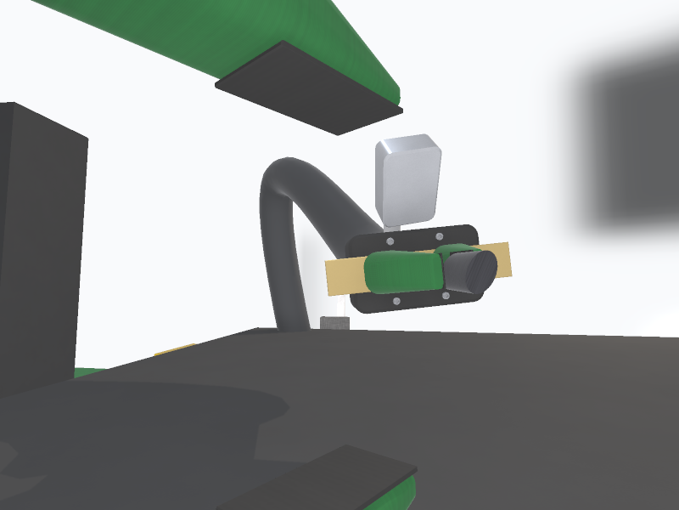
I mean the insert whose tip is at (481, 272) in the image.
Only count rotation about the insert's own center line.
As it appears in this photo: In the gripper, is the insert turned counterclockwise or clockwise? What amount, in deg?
30.1 degrees clockwise
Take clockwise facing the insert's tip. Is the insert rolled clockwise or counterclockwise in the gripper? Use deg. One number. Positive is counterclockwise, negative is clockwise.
-30.1
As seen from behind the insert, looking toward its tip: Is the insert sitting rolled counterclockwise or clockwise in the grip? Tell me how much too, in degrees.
30.1 degrees counterclockwise
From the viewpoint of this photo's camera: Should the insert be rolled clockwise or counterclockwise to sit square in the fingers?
counterclockwise
